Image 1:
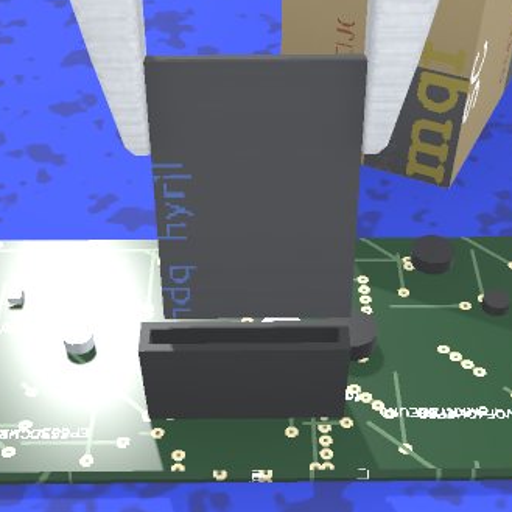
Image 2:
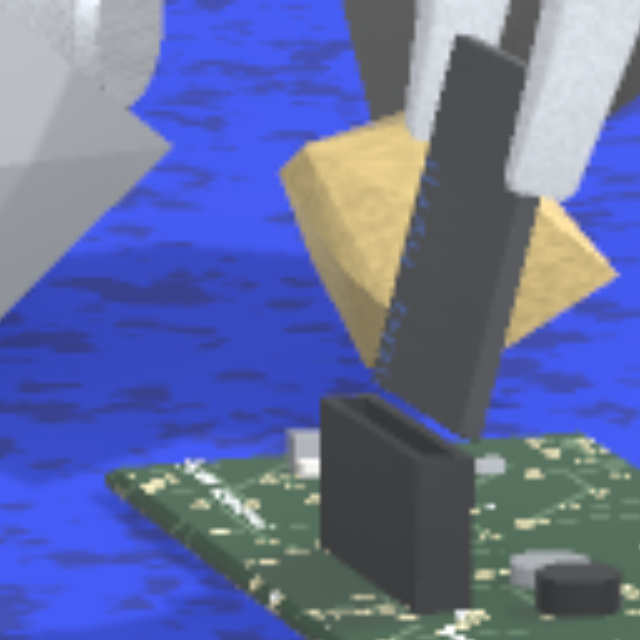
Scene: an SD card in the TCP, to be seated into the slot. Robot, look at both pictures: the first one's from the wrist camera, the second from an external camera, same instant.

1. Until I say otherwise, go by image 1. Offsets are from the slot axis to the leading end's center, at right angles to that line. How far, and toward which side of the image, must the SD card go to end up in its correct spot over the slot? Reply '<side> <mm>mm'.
left 2mm
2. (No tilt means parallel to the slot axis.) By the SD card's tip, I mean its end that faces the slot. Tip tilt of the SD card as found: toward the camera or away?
As found, the tip is tilted 14° toward the camera.
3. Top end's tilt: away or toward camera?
away
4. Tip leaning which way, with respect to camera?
Toward the camera.
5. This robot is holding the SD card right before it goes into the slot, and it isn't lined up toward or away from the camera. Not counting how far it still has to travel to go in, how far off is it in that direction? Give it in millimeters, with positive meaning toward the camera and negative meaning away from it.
-2 mm
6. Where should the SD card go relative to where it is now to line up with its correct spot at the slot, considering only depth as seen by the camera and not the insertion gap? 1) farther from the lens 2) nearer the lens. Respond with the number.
2
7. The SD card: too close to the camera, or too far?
Too far
